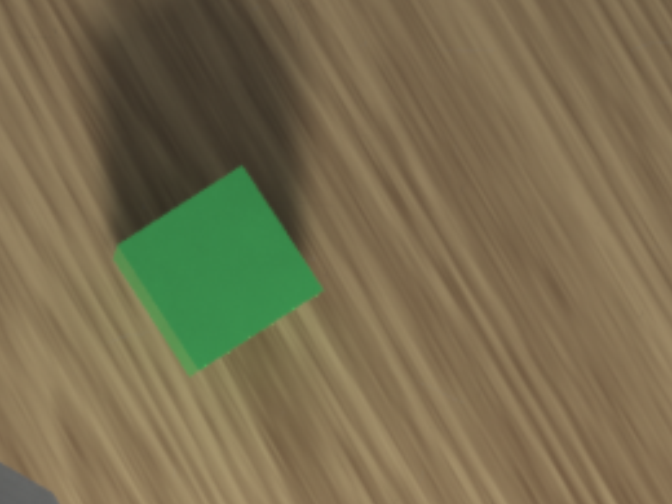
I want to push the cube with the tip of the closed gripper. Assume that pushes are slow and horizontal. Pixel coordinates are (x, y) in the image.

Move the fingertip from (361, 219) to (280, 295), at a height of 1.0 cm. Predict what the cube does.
It slides, and turns clockwise by about 20° (seen from above).
